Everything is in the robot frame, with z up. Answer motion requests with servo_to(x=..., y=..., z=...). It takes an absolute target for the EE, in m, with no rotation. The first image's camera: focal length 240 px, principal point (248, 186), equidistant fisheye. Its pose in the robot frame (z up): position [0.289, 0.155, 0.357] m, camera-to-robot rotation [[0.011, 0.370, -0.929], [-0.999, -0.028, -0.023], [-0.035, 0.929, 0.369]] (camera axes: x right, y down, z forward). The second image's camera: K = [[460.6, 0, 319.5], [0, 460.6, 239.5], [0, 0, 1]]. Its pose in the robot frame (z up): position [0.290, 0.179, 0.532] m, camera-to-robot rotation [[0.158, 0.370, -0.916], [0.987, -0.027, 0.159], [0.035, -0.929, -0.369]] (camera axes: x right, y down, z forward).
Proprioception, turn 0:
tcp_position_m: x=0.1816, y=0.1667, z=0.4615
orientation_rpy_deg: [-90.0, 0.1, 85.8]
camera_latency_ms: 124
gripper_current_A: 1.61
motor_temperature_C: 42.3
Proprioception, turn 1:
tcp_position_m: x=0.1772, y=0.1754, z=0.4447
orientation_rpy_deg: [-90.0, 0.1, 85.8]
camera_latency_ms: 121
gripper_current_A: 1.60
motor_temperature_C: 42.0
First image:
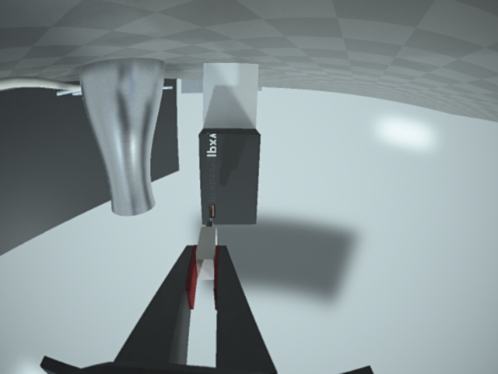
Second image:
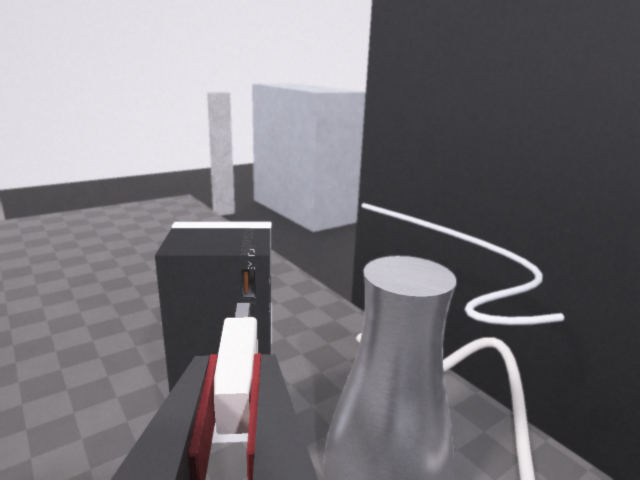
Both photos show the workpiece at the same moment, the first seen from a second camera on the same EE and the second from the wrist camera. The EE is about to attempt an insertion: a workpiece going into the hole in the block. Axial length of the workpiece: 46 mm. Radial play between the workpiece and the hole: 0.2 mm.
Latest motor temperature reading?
42.0 C

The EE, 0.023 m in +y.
servo_to(x=0.1772, y=0.1984, z=0.4447)

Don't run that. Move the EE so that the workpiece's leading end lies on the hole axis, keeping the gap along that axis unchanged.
servo_to(x=0.1772, y=0.1755, z=0.4448)
